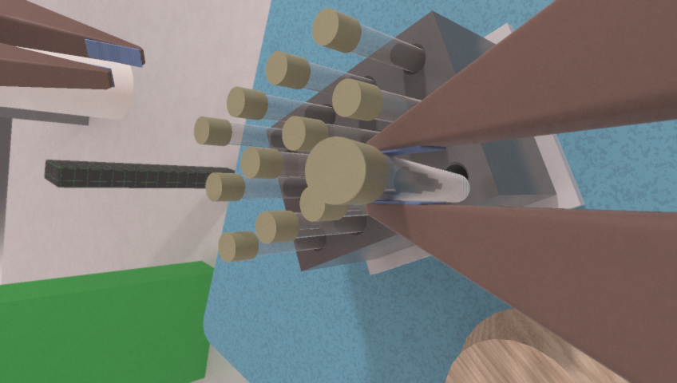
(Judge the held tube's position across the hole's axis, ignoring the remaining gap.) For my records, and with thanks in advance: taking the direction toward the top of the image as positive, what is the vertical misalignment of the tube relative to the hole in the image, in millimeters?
-4 mm

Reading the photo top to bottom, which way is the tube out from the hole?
Toward the bottom

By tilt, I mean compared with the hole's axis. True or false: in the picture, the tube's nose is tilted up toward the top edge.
False

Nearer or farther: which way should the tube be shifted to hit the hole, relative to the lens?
Farther

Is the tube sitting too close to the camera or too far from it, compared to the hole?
Too close

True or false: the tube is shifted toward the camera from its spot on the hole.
True

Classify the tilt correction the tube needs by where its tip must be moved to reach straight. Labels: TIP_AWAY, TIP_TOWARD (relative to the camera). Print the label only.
TIP_TOWARD

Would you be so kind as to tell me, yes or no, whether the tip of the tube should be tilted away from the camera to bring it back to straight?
No
